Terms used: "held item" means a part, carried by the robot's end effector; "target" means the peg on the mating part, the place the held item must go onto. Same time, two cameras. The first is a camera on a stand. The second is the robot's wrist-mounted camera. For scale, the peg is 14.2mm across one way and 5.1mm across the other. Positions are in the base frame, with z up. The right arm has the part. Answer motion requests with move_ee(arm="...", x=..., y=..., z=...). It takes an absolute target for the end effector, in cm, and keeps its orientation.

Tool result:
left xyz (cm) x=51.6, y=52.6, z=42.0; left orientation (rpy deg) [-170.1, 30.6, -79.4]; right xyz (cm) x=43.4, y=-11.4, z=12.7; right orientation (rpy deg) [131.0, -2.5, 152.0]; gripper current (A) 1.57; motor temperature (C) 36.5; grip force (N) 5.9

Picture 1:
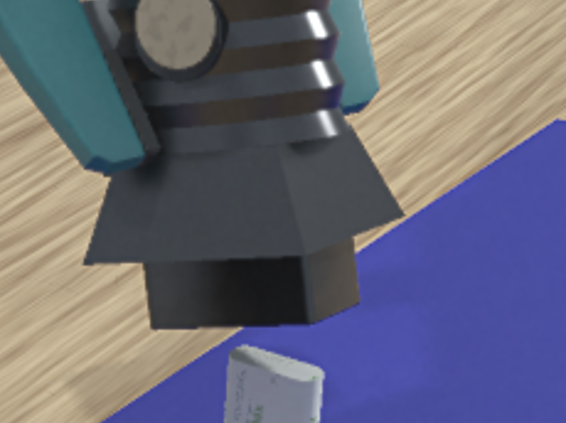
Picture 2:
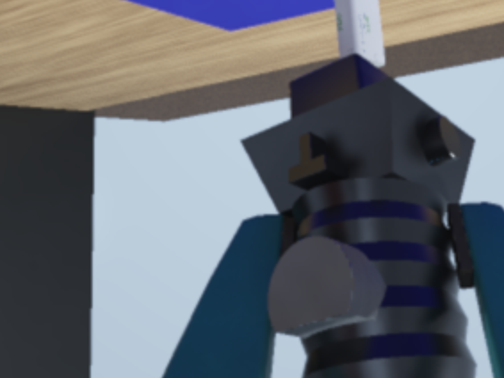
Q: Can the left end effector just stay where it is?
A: move_ee(arm="left", x=51.6, y=52.6, z=42.0)

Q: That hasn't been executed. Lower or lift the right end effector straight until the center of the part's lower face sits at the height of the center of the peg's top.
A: move_ee(arm="right", x=43.4, y=-11.4, z=12.1)
